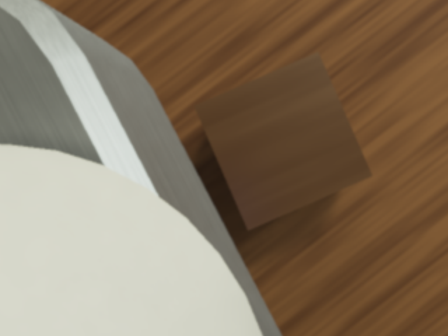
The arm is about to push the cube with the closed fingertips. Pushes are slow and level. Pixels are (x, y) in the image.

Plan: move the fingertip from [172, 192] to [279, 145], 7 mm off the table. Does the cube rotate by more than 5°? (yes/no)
no
